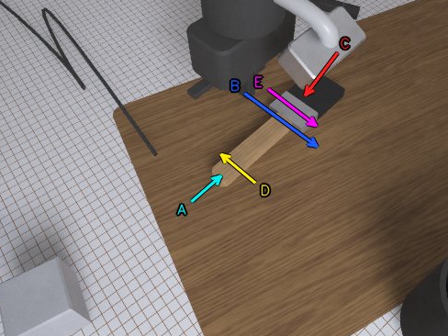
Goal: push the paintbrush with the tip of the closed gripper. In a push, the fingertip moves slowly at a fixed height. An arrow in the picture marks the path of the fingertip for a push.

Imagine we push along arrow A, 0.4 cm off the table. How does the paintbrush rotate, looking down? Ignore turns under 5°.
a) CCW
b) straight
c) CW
b
